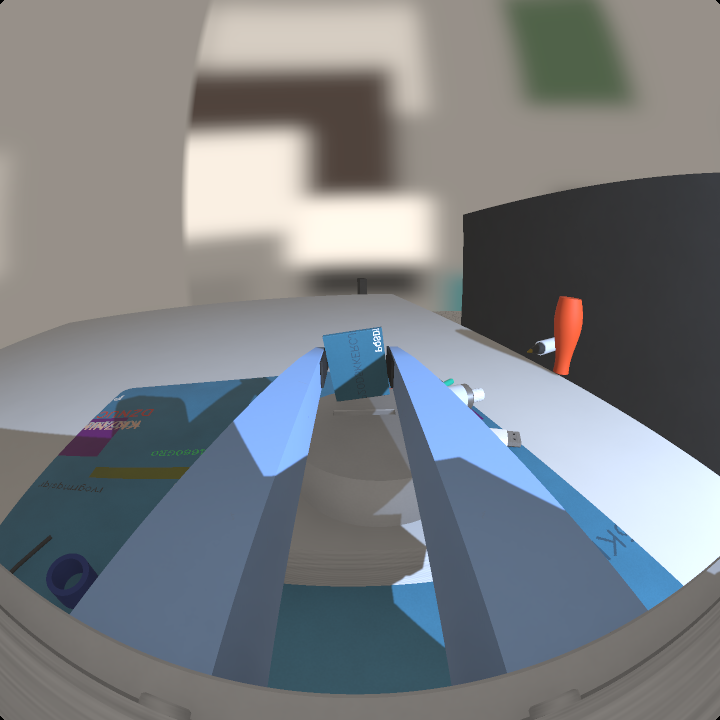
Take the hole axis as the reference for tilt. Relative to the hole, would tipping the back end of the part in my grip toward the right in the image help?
Yes
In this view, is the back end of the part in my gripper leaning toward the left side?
Yes
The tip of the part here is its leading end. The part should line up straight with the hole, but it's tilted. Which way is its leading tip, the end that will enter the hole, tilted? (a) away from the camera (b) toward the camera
a
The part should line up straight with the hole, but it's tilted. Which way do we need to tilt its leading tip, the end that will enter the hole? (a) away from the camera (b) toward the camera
b
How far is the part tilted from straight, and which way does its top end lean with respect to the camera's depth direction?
10 degrees, top end toward the camera
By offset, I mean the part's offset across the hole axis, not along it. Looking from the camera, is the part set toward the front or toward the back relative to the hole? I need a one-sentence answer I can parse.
It is set toward the back.
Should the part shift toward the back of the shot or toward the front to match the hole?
Toward the front
